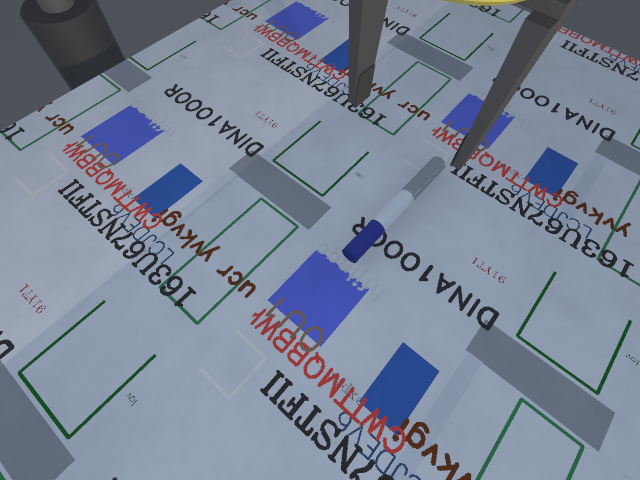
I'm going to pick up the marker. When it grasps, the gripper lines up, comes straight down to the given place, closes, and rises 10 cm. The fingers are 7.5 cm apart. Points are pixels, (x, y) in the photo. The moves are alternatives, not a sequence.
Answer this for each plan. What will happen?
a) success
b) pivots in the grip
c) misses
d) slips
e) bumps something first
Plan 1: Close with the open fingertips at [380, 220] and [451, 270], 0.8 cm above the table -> e
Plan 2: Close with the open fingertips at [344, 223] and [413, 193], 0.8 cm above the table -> e
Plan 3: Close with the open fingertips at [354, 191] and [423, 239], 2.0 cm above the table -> c
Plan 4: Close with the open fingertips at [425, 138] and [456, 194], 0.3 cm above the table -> d
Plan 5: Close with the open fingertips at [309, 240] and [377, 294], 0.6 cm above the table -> c
